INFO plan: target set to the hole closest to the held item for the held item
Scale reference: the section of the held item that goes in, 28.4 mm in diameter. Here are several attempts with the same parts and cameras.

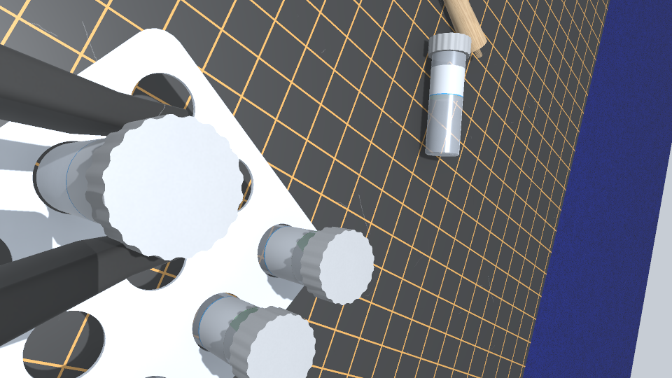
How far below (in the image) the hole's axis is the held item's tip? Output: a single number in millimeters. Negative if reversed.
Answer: 0.0

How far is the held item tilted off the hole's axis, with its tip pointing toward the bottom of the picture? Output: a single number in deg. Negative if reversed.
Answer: 0

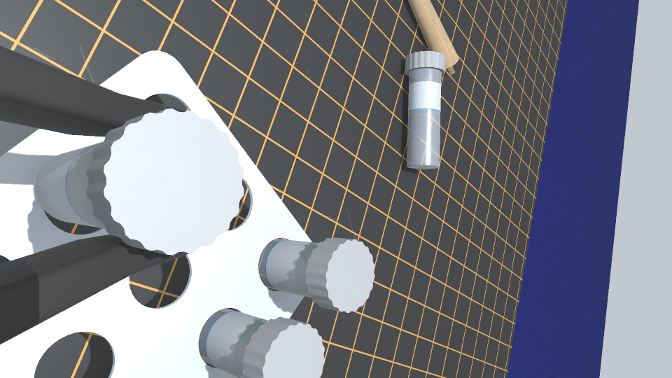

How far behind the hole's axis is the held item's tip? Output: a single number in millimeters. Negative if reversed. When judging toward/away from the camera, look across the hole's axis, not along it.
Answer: -4.0

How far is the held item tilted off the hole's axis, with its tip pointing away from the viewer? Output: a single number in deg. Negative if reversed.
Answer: 4

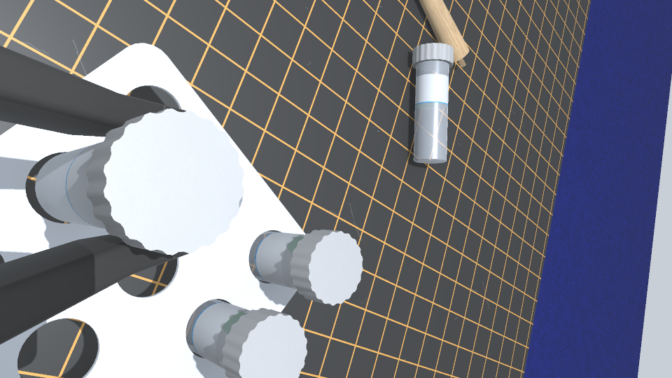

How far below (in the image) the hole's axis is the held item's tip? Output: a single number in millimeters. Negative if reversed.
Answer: 0.0

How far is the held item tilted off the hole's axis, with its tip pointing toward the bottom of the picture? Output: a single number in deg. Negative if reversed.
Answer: 0

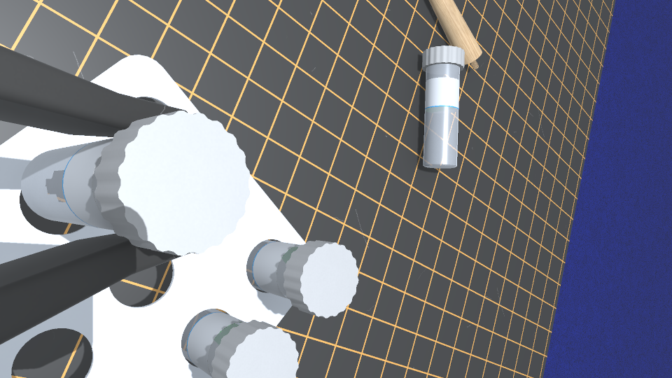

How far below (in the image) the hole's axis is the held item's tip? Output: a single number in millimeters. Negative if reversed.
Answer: -5.9

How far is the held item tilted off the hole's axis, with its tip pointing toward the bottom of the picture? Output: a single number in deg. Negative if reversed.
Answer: 0

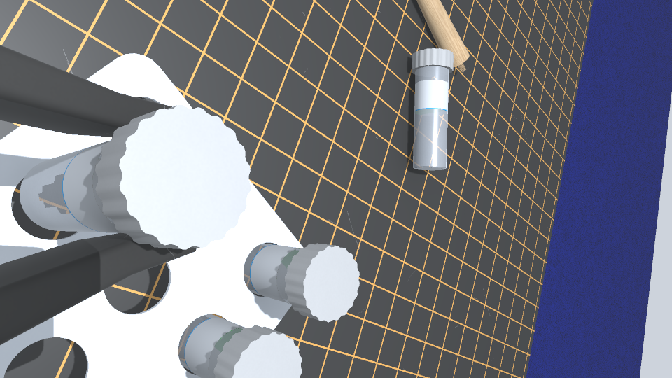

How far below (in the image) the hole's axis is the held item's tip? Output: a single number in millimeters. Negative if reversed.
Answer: -3.6

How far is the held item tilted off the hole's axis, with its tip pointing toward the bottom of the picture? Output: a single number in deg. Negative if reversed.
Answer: 2
